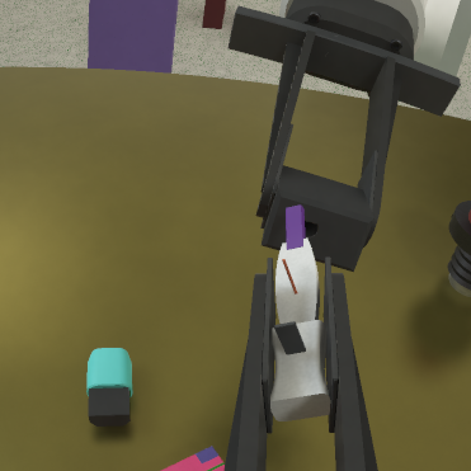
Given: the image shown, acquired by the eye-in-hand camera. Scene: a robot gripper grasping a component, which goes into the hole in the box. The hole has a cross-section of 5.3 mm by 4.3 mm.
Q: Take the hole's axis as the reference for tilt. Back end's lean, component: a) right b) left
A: a
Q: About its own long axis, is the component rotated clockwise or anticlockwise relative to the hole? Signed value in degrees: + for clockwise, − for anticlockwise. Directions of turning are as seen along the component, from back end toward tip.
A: -32
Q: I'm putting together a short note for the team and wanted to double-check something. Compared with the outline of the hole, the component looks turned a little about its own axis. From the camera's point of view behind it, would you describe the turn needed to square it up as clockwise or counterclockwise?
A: Clockwise
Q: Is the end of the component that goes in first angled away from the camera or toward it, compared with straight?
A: toward
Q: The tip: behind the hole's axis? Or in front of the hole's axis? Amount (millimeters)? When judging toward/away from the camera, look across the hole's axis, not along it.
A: In front, 7 mm
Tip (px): (294, 210)
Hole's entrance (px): (308, 228)
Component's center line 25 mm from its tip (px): (297, 278)
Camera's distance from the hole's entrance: 14.6 cm
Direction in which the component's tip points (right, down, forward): [-0.01, -0.74, 0.67]
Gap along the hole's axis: 7 mm
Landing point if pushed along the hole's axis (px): (295, 201)
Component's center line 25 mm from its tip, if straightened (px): (293, 247)
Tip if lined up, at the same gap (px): (308, 237)
